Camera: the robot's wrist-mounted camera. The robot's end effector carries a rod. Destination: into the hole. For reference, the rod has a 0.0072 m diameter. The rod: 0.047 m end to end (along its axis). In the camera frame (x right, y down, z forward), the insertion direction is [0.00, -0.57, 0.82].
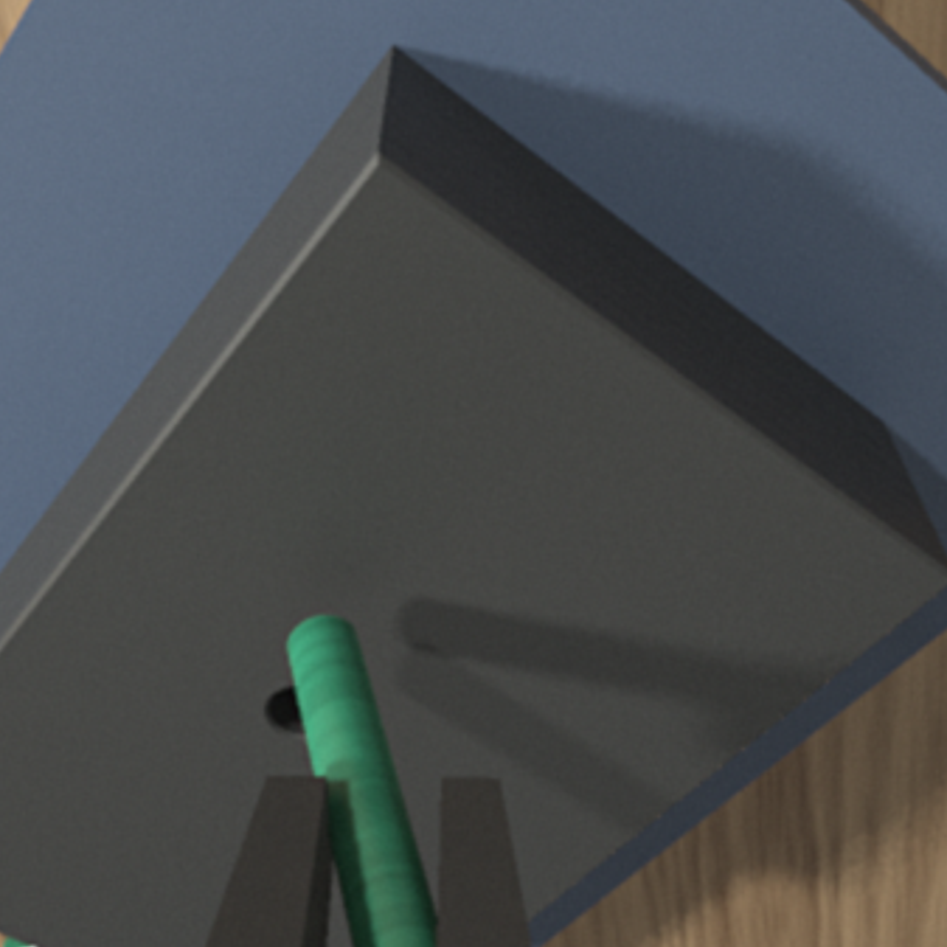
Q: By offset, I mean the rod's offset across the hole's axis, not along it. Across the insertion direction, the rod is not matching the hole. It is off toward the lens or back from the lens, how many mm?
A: Toward the lens, 16.3 mm.
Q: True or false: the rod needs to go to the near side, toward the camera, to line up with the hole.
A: False
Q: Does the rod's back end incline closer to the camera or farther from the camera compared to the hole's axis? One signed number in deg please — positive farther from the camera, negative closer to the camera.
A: -3
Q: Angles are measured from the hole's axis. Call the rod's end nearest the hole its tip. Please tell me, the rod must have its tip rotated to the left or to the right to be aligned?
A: To the right.
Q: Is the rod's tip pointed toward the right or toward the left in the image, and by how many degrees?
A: Toward the left, 14°
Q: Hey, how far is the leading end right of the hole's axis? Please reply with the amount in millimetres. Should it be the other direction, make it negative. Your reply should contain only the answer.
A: 1.3
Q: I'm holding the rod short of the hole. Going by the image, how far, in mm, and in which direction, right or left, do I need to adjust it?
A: 1.3 mm, left
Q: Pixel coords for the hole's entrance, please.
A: (301, 713)
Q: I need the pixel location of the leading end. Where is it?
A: (323, 643)
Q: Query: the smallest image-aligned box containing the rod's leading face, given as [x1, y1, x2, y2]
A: [288, 615, 358, 670]
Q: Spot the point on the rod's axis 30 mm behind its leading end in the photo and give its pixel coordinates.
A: (379, 867)
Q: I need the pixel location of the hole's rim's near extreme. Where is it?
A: (304, 688)
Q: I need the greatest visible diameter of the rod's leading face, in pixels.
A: 71 px
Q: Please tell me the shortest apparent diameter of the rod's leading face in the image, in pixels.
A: 54 px
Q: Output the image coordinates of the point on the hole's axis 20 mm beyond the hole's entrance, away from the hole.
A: (281, 851)
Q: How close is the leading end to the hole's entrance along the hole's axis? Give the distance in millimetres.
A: 6.4 mm
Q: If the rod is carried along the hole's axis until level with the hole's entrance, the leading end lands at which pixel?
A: (328, 603)
